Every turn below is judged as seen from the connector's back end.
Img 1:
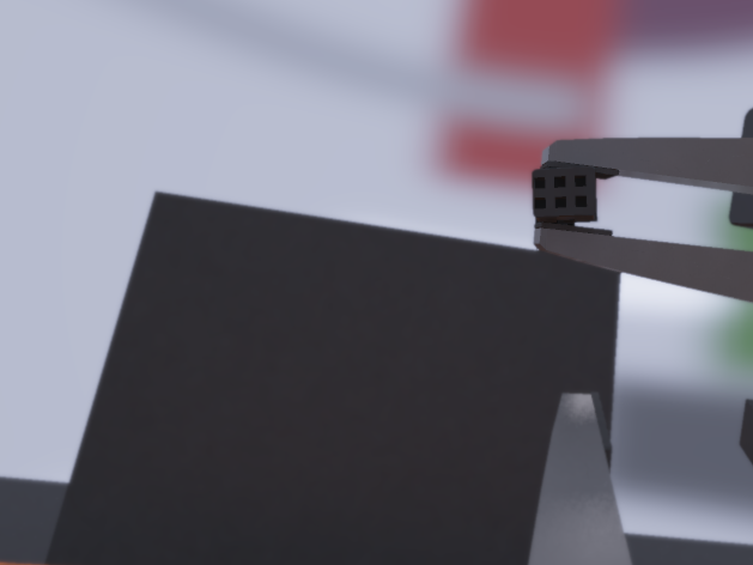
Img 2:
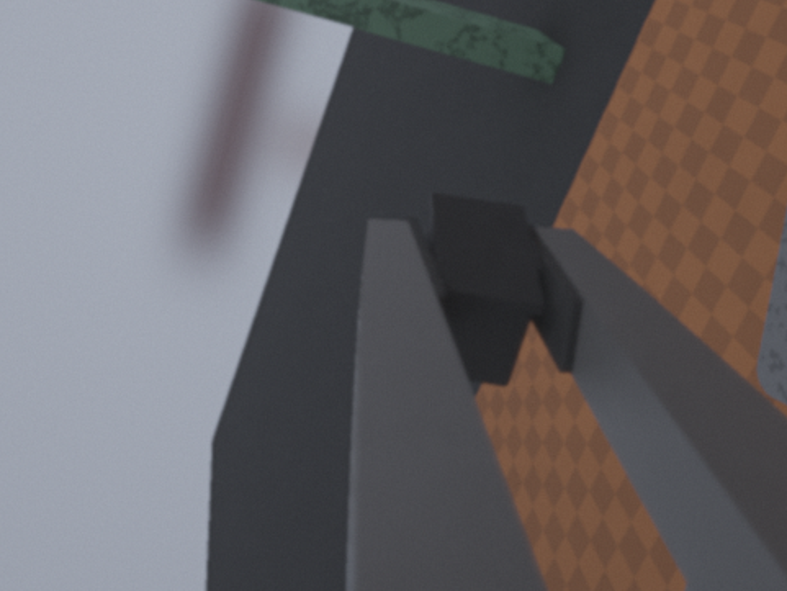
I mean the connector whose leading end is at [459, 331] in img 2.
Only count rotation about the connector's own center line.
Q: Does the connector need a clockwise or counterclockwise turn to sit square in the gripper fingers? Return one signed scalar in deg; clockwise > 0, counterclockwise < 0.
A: -7.6
